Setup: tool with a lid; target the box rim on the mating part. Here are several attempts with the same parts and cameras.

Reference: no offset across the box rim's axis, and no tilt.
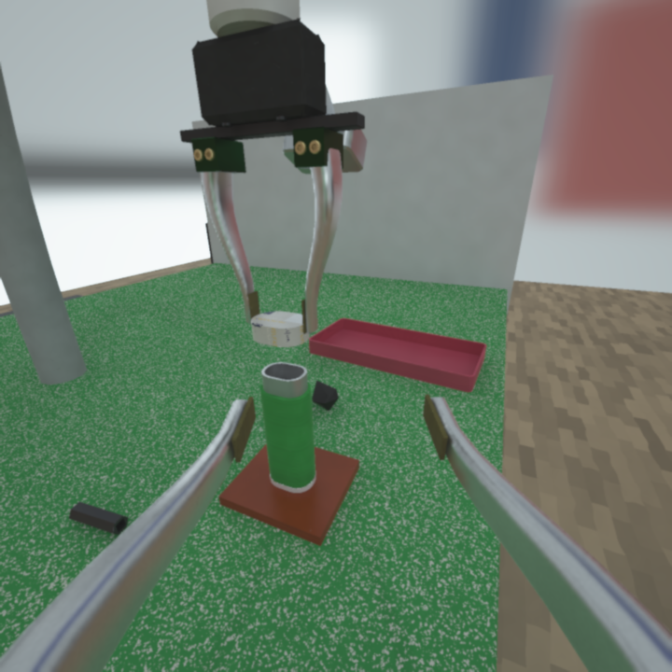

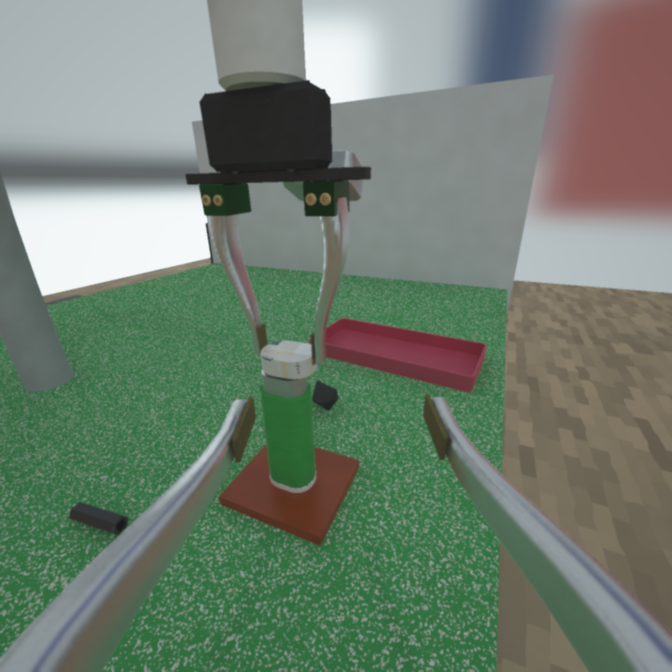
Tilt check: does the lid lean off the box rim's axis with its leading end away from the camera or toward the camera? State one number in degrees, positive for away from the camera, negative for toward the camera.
2
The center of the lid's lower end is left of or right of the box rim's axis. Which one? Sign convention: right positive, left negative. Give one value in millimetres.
4
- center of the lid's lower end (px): (290, 367)
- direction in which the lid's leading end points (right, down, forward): [0.03, 0.91, 0.42]

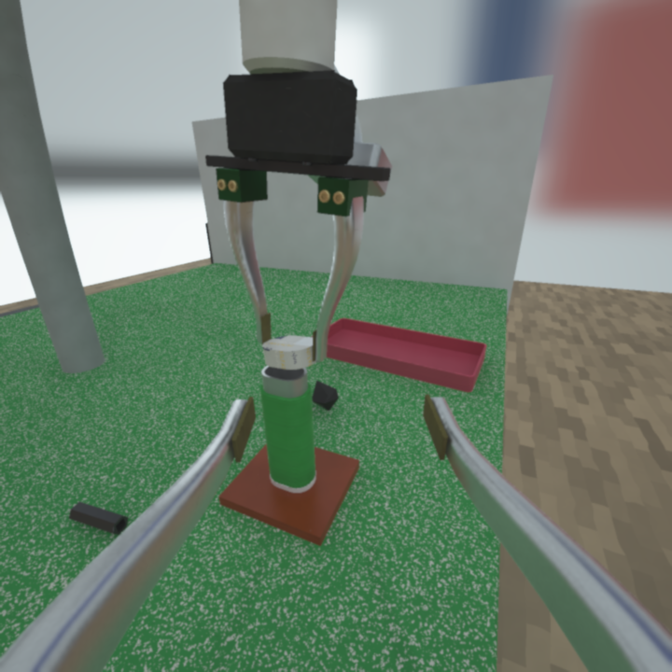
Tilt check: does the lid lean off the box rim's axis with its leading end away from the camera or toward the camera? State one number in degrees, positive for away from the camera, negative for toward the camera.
-6
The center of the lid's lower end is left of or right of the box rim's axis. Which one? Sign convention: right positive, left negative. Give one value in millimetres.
6
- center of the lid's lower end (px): (291, 360)
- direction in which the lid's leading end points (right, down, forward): [0.10, 0.95, 0.30]

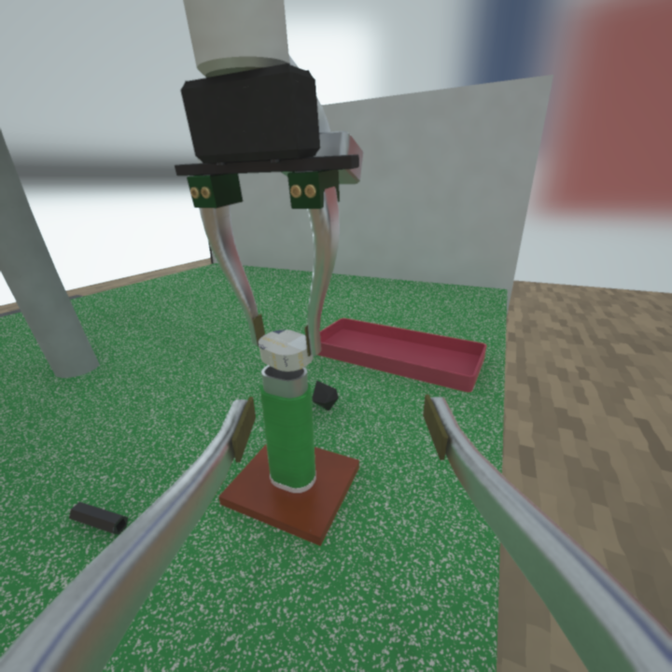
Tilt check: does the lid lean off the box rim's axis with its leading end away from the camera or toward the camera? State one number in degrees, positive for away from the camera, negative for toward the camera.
5
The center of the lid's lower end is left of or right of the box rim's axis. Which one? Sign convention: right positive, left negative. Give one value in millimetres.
3
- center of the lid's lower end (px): (287, 357)
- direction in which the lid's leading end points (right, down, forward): [0.06, 0.87, 0.48]

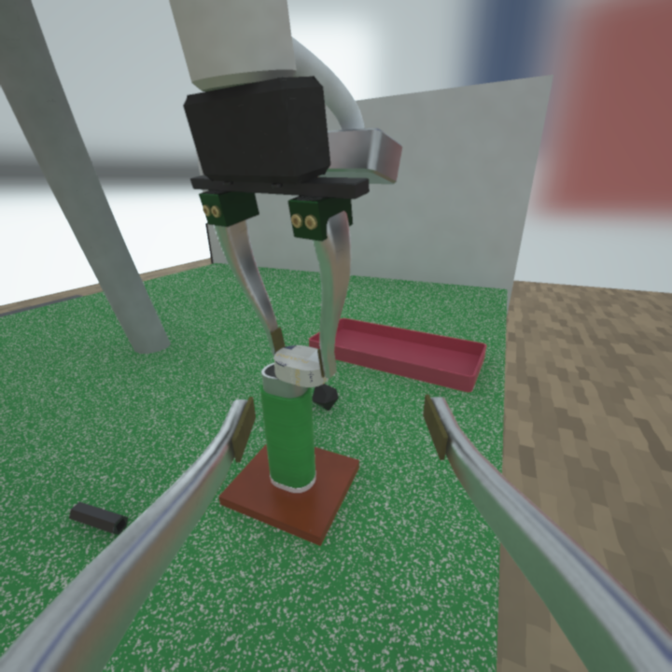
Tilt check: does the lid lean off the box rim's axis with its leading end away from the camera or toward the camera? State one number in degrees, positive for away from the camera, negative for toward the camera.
4
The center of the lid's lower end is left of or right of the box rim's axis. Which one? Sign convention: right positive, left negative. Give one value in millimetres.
13
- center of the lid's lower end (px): (302, 373)
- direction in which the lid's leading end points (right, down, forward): [-0.02, 0.89, 0.45]

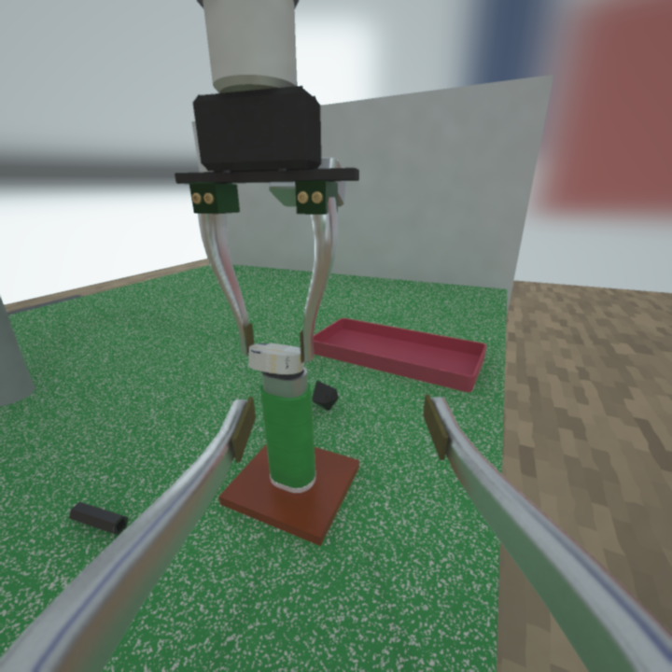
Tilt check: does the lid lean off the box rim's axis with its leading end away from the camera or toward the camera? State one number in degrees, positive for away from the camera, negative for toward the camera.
-11
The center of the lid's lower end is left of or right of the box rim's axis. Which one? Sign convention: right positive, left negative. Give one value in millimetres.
-5
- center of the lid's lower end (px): (276, 366)
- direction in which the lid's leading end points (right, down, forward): [-0.09, 0.98, 0.19]
